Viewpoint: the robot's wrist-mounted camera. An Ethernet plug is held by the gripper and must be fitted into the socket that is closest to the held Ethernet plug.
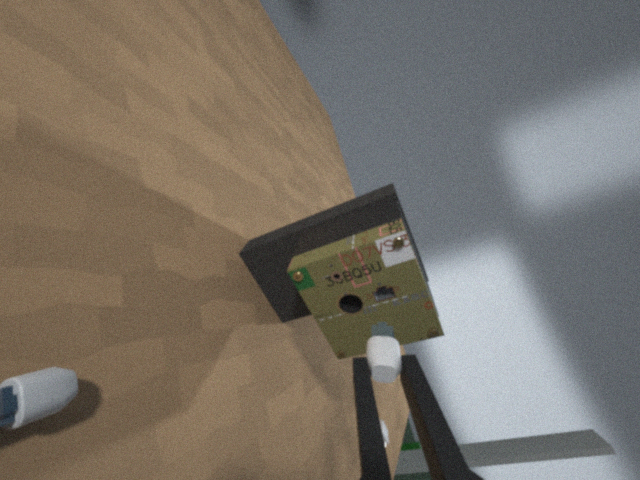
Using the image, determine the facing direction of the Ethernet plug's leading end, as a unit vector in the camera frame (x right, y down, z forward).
[0.17, -0.31, 0.94]
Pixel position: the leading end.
(381, 330)
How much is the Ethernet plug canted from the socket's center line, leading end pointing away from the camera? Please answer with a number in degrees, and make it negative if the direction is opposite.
8
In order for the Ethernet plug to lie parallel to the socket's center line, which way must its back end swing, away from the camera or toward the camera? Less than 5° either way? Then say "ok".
away
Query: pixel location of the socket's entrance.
(384, 294)
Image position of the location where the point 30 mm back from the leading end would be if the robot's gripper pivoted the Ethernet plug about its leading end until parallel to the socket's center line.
(385, 376)
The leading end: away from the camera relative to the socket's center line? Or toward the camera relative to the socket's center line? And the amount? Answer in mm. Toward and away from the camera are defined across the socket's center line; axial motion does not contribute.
away, 4.3 mm
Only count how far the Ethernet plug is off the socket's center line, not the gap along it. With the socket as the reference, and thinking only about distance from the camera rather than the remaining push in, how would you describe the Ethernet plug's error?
Further from the camera than the target
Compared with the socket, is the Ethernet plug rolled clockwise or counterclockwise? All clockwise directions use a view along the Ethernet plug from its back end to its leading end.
clockwise
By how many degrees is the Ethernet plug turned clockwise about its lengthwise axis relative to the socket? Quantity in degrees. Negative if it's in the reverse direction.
21
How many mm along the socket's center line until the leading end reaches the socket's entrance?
27.0 mm
